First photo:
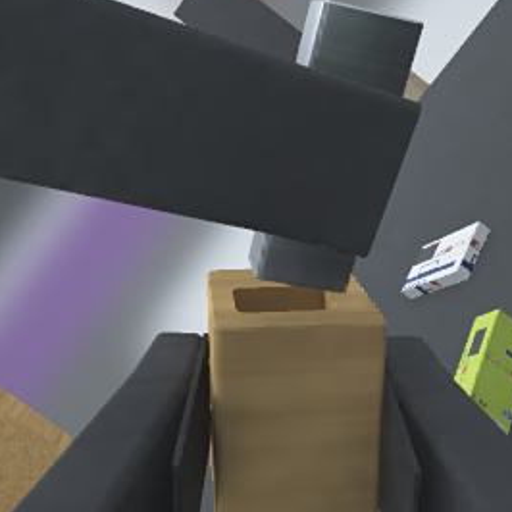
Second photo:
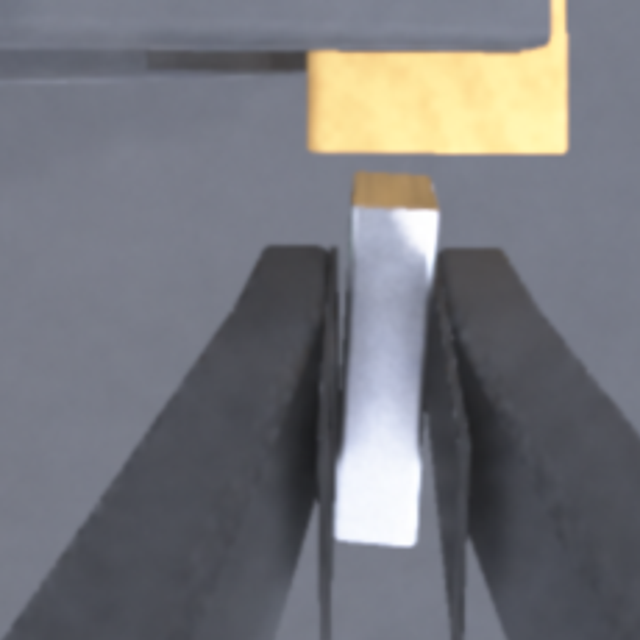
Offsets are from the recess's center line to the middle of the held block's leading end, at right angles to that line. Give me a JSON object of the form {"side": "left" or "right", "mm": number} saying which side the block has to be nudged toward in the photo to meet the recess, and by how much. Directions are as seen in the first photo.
{"side": "left", "mm": 2}
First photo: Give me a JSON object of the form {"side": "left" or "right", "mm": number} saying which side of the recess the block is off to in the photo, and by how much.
{"side": "right", "mm": 2}
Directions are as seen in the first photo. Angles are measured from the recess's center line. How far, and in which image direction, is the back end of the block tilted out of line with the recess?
14° to the right
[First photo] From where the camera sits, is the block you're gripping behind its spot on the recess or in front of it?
In front
